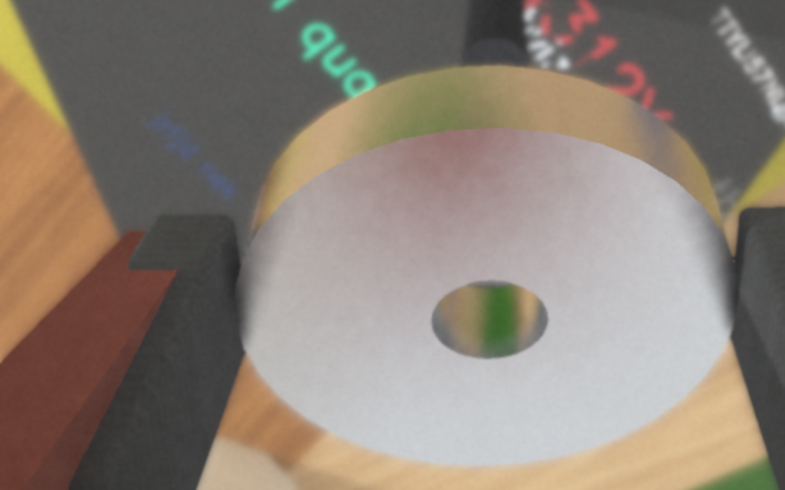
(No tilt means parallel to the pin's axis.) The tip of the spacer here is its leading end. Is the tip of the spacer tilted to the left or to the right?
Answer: The tip is tilted to the left.
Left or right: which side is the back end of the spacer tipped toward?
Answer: Right
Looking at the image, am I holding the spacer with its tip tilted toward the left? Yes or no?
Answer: Yes
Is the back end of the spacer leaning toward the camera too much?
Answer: No
